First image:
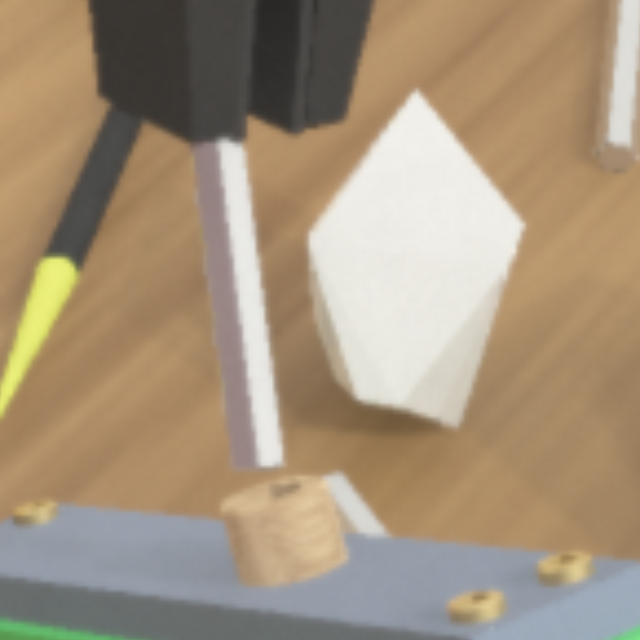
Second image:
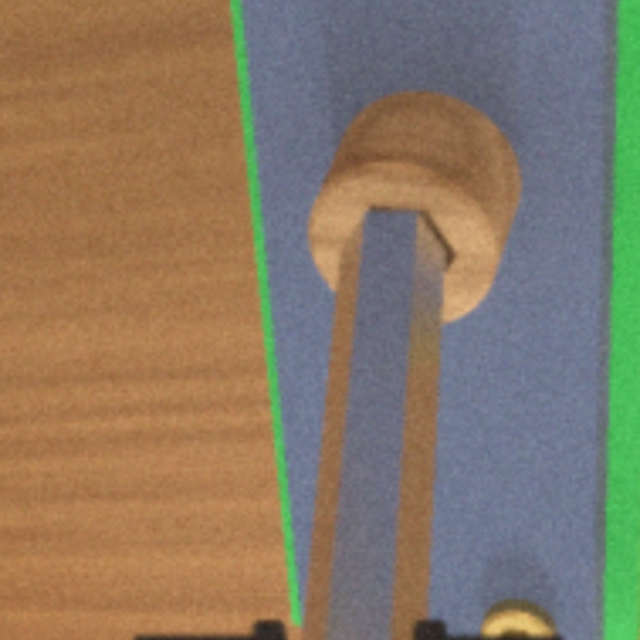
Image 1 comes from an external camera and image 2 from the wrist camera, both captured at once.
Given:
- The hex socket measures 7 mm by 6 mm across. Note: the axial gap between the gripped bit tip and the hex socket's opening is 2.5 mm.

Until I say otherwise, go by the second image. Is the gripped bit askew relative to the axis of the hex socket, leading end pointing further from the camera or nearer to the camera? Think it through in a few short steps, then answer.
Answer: Leading end at [393, 247]
30 mm back along its center line: [368, 578]
If it were straight, that would be at [268, 576]
The difference has a component of 27.7 px nearer to the camera
At about 14.03 px/mm, that's 27.7 / 14.03 = 2.0 mm
Its back end leans asin(2.0 / 30) = 4° that way, so its leading end points further from the camera
Answer: further
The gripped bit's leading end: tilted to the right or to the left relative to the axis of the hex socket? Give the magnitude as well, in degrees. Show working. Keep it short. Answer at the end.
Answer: Leading end at [393, 247]
30 mm back along its center line: [368, 578]
If it were straight, that would be at [268, 576]
The difference has a component of 93.7 px to the right
At about 19.61 px/mm, that's 93.7 / 19.61 = 4.8 mm
Its back end leans asin(4.8 / 30) = 9° that way, so its leading end points to the left
Answer: 9° left
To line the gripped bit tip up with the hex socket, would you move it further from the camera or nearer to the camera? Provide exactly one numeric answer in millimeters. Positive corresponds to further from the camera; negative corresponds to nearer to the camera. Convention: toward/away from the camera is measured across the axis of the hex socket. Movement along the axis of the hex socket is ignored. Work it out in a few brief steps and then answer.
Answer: The second image: leading end at [393, 247], hex socket at [401, 250]
The first image: leading end at [257, 468], hex socket at [272, 492]
Let g be the gap along the axis, d the offset away from the second image's camera, and s the offset to the right in the second image
s ≈ -0.5 mm
In the second image it looks 0.0 mm out along the axis: 0.59 g + 0.81 d = 0.0
In the first image it looks 2.8 mm out along the axis: 0.97 g - 0.22 d + 0.05 s = 2.8
Solving: g = 2.5 mm, d = -1.8 mm
Answer: 1.8
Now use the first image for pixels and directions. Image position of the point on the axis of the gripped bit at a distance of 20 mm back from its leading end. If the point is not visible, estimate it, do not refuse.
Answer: [233, 282]
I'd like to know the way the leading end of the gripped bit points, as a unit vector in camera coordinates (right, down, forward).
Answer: [0.12, 0.99, -0.04]
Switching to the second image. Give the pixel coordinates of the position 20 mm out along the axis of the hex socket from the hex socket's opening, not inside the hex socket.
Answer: [325, 453]
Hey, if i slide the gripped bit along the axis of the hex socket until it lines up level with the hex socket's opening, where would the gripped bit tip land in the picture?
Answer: [402, 224]
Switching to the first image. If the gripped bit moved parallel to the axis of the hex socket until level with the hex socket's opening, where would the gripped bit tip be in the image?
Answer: [263, 491]
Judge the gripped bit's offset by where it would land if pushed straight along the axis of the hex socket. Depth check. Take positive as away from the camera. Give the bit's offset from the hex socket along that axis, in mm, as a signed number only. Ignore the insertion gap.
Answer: +1.7
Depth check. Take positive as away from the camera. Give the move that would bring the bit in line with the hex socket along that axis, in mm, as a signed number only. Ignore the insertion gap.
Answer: -1.7
